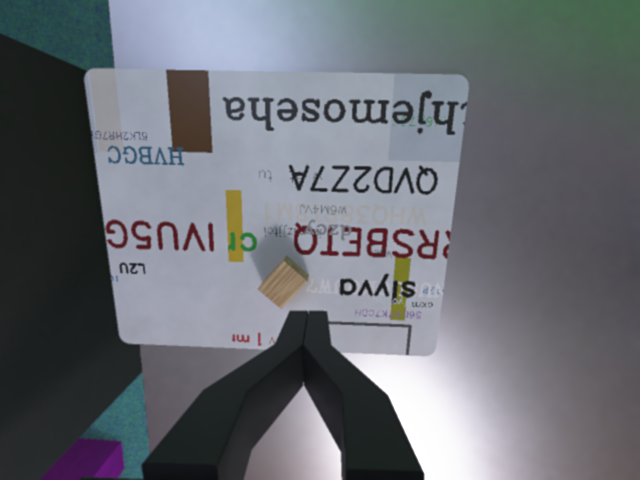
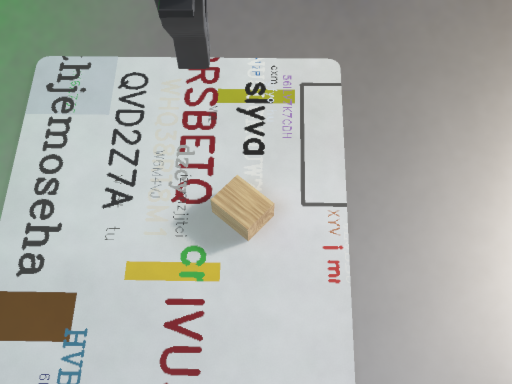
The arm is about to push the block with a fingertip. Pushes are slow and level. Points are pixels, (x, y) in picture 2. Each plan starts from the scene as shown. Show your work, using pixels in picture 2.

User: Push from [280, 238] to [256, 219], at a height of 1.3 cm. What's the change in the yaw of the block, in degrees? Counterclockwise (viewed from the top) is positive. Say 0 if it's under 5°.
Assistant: Center of mass: [242, 207]
Looking along the push, its line passes 0.2 cm left of the center of mass.
That leaves almost no lever to turn it.
Answer: 0

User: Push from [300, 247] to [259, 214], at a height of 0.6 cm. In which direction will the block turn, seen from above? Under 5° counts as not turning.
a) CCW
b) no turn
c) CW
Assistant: Center of mass: [242, 207]
Looking along the push, its line passes 0.6 cm right of the center of mass.
Pushing on the right turns it counterclockwise.
Answer: a

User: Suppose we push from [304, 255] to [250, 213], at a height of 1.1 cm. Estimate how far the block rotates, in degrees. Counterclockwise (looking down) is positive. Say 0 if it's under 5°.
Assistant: Center of mass: [242, 207]
The line of the push goes through the center of mass.
That leaves almost no lever to turn it.
Answer: 0
